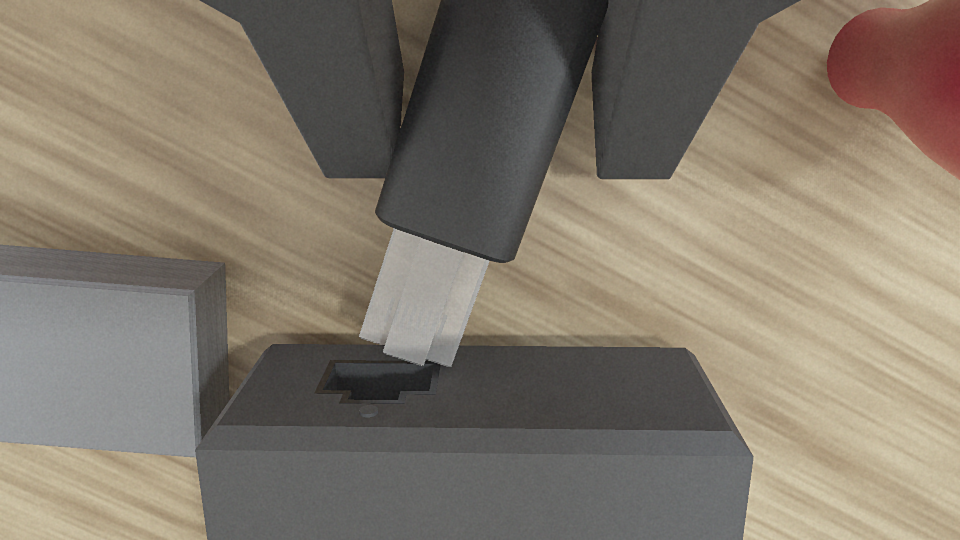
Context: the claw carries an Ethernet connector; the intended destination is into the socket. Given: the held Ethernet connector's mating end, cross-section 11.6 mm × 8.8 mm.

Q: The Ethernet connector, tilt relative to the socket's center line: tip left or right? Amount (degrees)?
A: 19° left
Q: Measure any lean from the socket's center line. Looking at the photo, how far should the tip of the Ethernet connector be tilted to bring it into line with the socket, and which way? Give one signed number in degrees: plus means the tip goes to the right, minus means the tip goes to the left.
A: 19°
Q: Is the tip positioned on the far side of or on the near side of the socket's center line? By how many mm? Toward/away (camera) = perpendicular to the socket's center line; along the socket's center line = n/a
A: 4.5 mm to the far side
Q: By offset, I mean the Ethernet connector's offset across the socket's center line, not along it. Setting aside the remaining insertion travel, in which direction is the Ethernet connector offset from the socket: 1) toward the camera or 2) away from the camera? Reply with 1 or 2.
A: 2
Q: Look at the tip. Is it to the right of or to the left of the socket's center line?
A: right
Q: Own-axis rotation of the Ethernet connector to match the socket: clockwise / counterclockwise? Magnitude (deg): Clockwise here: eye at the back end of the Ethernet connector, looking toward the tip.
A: 0°
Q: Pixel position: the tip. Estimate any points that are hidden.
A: (407, 343)
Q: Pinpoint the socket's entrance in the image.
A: (380, 376)
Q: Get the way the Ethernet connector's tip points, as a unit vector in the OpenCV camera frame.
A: [-0.33, 0.91, 0.26]
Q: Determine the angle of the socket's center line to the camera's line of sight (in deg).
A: 64
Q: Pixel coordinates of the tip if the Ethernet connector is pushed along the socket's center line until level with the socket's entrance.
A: (408, 358)
